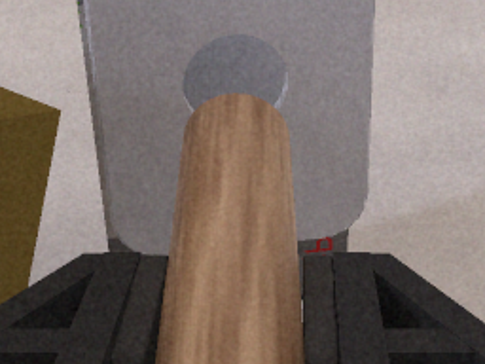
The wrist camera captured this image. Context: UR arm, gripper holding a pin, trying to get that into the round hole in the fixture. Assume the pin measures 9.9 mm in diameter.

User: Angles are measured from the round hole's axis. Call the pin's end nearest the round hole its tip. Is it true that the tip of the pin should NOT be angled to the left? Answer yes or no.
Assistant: no

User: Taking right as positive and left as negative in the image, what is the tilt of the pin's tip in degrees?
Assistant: 8.4°

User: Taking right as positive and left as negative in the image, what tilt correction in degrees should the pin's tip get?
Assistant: -8.4°

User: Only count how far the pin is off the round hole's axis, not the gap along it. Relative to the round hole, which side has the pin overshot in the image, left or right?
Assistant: Left

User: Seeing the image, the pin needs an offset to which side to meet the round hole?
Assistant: The right

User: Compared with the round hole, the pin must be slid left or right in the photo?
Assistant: Right
